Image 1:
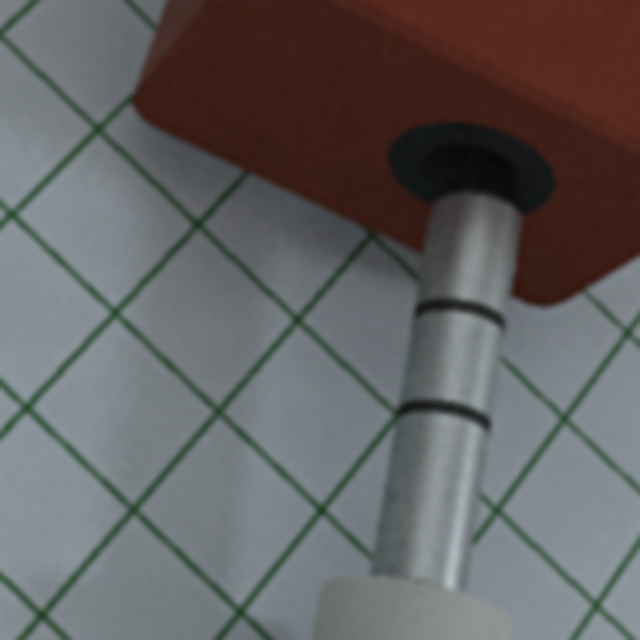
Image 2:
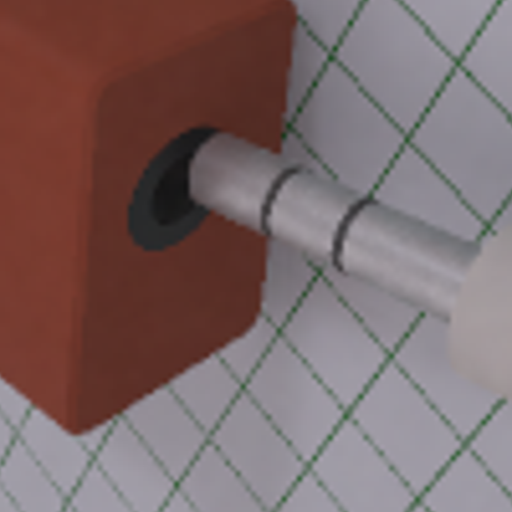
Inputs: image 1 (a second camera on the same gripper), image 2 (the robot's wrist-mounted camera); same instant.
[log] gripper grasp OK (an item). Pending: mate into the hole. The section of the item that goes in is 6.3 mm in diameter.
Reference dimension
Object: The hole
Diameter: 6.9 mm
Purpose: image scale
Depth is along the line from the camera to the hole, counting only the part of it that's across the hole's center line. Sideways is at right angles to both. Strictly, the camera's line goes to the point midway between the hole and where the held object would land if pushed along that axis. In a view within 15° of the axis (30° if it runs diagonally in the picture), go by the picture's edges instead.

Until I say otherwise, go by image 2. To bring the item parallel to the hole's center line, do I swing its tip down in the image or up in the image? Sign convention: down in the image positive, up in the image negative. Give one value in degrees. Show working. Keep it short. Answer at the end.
Tip at (206, 164)
30 mm back along its center line: (494, 299)
If it were straight, that would be at (479, 341)
The difference has a component of 44.0 px up in the image
At about 13.36 px/mm, that's 44.0 / 13.36 = 3.3 mm
Its back end leans asin(3.3 / 30) = 6° that way, so its tip points down in the image
Final answer: -6

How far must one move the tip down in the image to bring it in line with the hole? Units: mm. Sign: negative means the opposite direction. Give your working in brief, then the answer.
Tip at (206, 164), hole at (180, 188)
Gap along the axis ≈ 0.8 mm
Pushed straight in, it lands at (199, 160)
Its miss has a component of 34.0 px up in the image
Scale that way ≈ 11.95 px/mm
Offset = 34.0 / 11.95 = 2.8 mm
Final answer: 2.8
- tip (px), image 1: (477, 203)
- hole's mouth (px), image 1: (470, 171)
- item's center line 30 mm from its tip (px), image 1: (413, 606)
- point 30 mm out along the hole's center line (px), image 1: (372, 556)
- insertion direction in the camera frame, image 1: [0.30, -0.85, 0.42]
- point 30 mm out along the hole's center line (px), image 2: (450, 369)
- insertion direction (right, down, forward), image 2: [-0.78, -0.37, 0.51]
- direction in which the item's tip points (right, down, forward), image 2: [-0.82, -0.26, 0.52]
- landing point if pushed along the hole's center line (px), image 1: (480, 194)
